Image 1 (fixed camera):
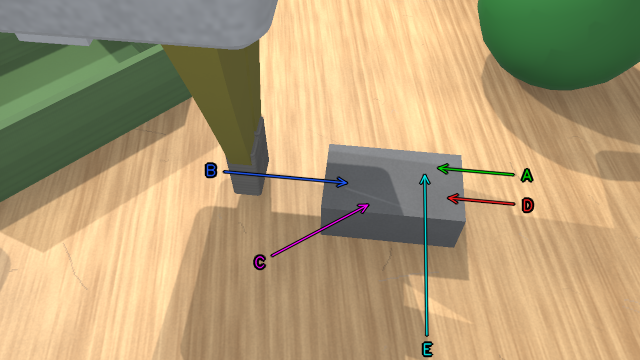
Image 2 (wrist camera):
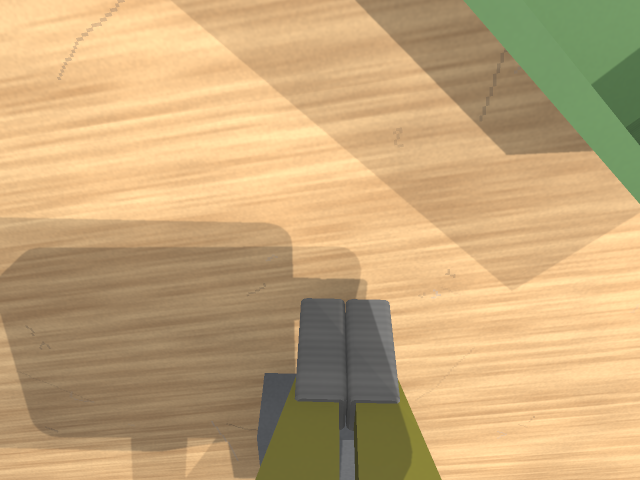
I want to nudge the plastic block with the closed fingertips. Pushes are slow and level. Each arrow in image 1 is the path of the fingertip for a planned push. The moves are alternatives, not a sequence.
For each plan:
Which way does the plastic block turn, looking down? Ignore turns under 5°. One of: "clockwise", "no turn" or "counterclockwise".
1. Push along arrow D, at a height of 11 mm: no turn
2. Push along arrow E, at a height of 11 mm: counterclockwise
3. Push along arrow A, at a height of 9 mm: counterclockwise
